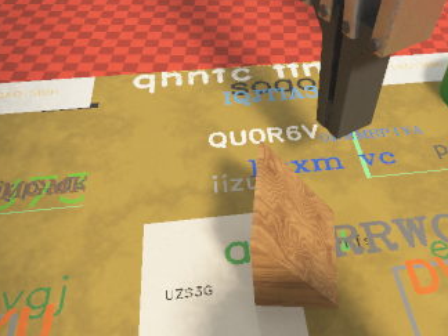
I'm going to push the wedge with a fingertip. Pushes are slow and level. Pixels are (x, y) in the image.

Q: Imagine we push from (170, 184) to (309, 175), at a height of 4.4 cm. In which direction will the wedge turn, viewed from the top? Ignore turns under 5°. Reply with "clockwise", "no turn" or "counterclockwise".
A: clockwise

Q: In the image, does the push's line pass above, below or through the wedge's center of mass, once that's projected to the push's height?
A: Above it

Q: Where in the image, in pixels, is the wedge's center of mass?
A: (286, 236)

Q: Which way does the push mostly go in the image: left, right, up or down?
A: right
